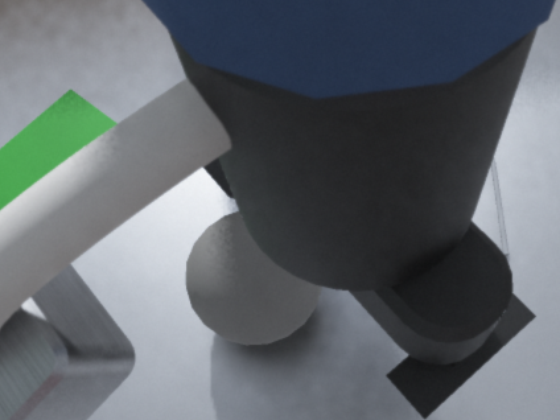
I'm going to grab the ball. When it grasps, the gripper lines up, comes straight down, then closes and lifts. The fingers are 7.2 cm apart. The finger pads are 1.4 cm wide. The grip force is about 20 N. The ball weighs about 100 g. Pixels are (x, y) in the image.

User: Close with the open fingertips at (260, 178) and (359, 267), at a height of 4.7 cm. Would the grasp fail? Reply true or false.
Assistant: true
